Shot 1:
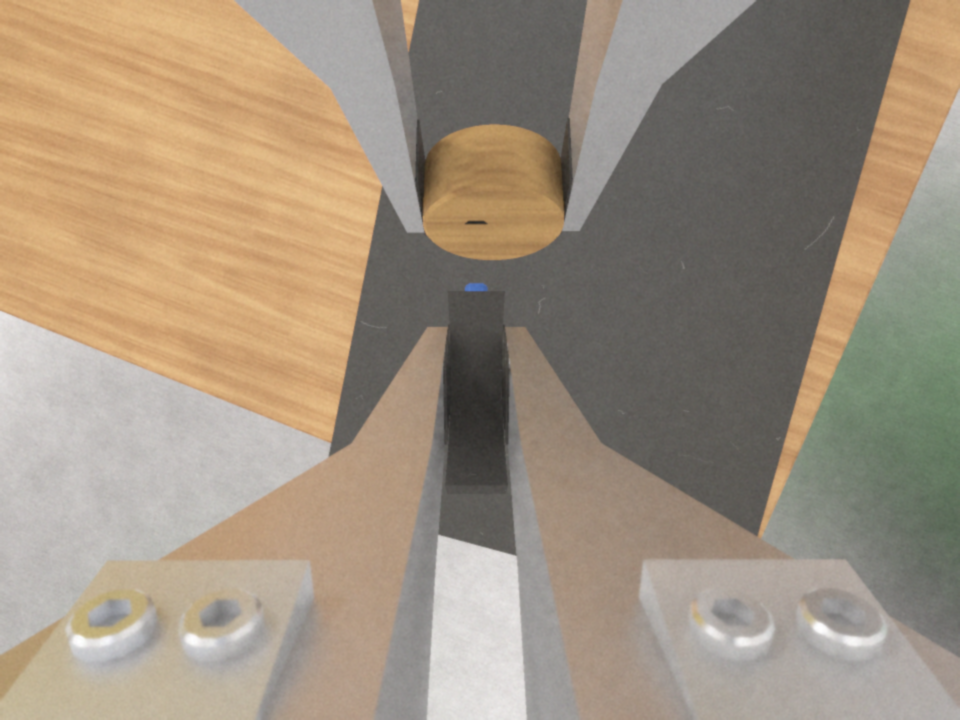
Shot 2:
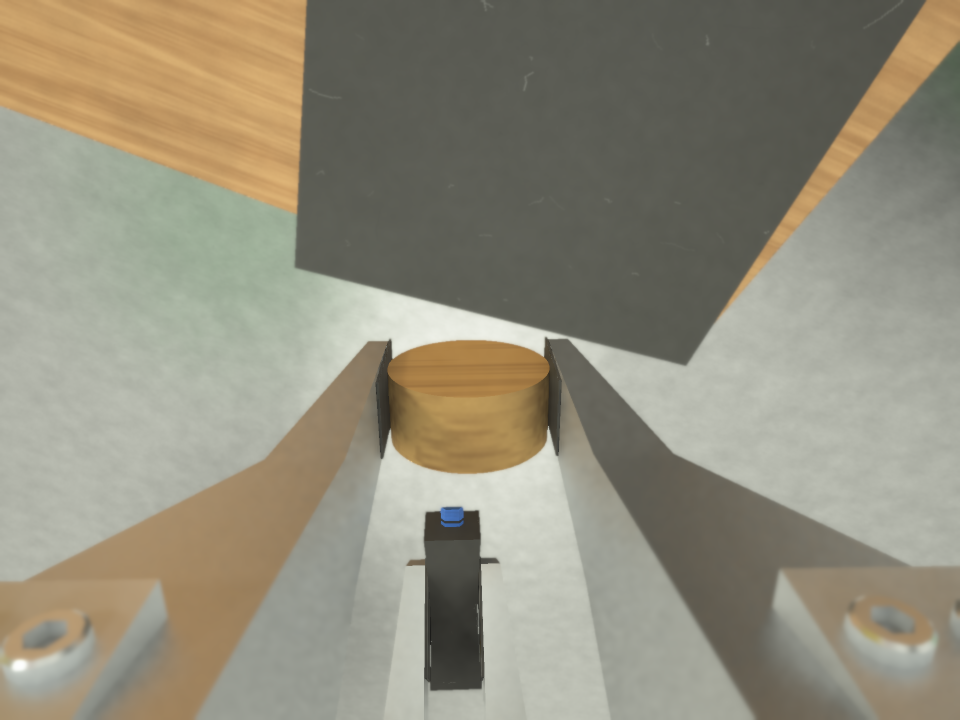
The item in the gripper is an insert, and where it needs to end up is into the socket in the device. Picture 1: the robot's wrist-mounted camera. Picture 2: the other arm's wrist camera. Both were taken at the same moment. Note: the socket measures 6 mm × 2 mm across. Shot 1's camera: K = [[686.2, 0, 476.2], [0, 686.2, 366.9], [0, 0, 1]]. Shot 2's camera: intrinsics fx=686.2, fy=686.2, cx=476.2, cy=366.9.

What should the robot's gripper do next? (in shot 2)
It's lined up and straight, so slide it straight in.
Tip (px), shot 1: (476, 284)
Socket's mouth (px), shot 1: (476, 222)
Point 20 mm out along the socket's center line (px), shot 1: (476, 294)
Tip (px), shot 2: (451, 508)
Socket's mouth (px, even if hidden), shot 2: (450, 443)
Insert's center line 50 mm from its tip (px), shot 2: (455, 671)
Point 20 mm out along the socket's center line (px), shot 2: (452, 518)
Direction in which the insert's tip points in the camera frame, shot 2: [-0.01, -0.93, -0.36]
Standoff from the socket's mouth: 17 mm
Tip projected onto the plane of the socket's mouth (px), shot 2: (450, 443)
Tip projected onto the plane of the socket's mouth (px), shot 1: (476, 222)
